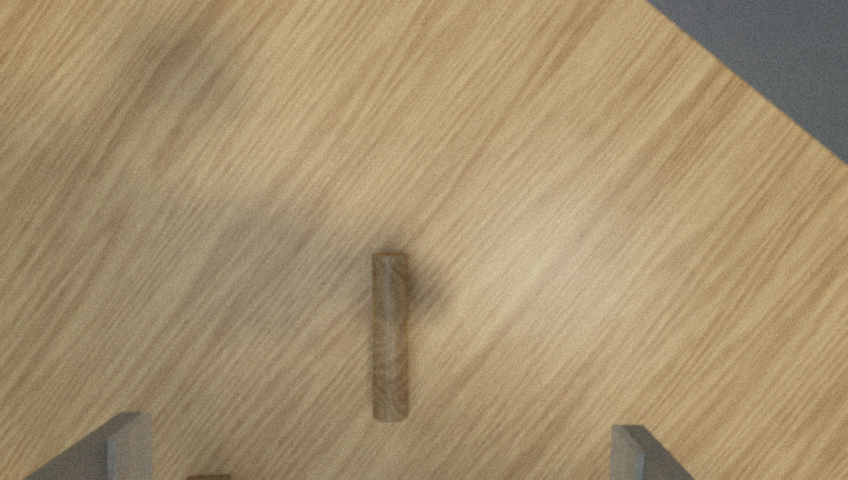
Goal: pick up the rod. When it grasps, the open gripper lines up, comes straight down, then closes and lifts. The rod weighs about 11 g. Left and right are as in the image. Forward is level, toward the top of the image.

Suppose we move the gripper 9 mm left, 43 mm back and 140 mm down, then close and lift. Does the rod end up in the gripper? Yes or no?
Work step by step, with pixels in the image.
Open fingertips: [277, 406] and [497, 412]
Their height above the table: 6 mm
Way in: clear.
The fingers overlap it by 11 mm from their tips.
Width at the pads: 16 mm
Once gripped, the pads press on it head-on.
Weight: about 11 g
Center of mass: [390, 335], 36 mm horizontally from the middle of where it's gripped
The pads can hold that.
Answer: Yes

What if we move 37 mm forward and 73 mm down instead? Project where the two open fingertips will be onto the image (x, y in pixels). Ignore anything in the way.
[248, 258] and [547, 265]

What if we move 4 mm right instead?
[169, 447] and [625, 459]

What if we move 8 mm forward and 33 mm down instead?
[207, 371] and [574, 380]

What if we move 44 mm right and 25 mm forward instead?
[337, 343] and [802, 354]

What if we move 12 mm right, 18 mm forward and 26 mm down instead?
[239, 344] and [625, 354]

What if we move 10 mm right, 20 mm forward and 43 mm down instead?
[251, 323] and [599, 332]

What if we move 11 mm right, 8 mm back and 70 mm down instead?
[277, 382] and [576, 390]
